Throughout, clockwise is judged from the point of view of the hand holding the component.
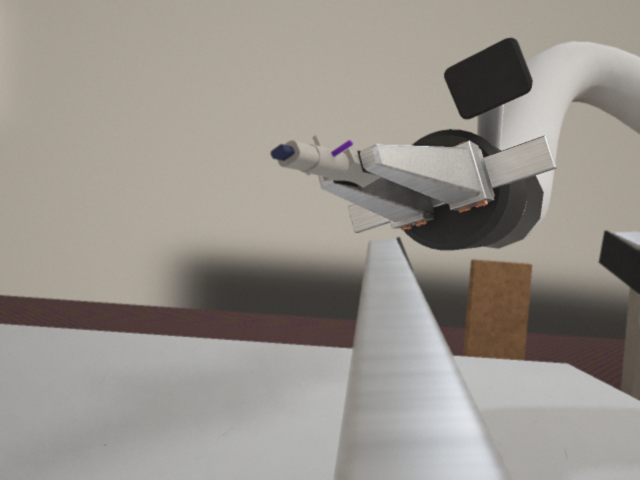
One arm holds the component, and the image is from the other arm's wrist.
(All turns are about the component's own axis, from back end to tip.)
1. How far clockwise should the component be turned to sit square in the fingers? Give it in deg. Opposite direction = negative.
-10
